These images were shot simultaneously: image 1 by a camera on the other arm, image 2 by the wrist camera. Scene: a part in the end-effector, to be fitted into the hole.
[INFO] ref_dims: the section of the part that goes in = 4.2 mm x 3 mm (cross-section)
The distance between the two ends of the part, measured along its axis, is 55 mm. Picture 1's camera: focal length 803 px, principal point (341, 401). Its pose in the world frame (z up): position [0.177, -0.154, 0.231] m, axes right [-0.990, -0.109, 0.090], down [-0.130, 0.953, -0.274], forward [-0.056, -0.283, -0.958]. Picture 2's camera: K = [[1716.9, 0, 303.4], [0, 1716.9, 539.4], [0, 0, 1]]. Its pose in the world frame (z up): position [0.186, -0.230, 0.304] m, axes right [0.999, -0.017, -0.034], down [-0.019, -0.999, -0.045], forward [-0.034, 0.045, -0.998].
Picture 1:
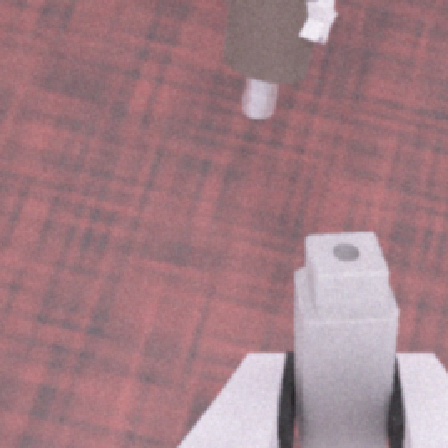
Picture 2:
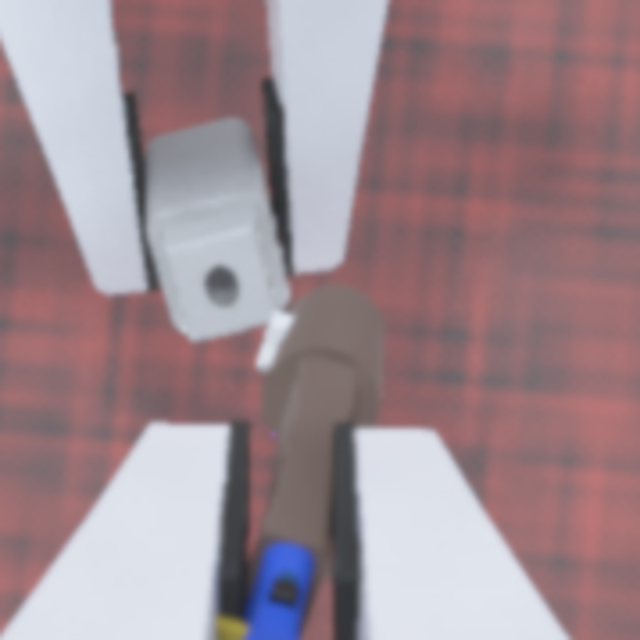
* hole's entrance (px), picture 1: (346, 252)
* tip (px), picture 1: (257, 111)
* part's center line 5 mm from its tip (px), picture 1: (265, 61)
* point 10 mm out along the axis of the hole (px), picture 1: (349, 174)
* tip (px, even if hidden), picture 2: (340, 309)
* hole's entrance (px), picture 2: (222, 286)
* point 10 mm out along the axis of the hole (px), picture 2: (227, 328)
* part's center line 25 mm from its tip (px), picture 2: (311, 443)
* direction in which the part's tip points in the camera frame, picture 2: [0.10, -0.50, 0.86]
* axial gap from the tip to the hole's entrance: 18.6 mm
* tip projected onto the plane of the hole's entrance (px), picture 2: (319, 233)
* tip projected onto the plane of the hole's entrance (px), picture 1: (264, 269)
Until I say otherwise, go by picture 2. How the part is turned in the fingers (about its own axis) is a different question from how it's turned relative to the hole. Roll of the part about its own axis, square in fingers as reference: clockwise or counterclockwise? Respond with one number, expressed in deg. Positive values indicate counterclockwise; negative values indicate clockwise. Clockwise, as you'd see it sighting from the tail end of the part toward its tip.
-15
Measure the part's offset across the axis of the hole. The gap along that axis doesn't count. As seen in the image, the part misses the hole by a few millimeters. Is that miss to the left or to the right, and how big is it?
To the right, 10.0 mm
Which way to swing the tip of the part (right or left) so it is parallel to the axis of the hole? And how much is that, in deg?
11° left
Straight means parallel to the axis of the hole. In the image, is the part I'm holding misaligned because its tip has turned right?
Yes
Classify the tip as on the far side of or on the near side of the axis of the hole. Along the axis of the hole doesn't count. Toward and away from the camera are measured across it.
near side
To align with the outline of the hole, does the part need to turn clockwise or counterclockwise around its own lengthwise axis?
counterclockwise
